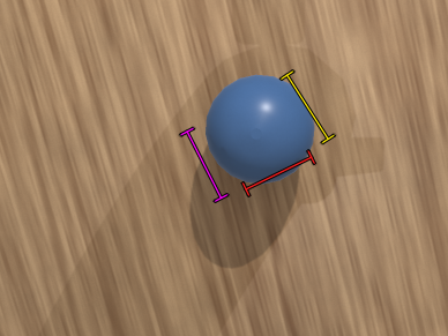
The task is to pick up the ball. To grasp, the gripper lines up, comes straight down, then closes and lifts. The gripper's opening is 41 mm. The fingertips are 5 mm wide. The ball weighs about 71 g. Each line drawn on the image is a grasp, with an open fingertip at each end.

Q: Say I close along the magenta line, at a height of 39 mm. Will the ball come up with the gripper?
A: No.
